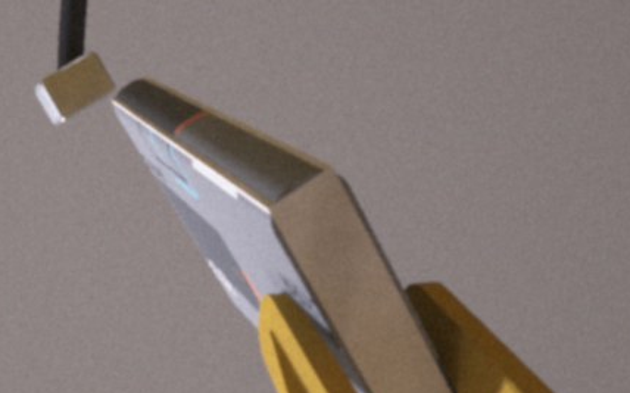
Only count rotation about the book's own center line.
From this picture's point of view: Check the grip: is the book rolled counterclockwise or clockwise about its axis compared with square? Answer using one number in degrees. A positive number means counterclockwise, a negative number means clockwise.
30
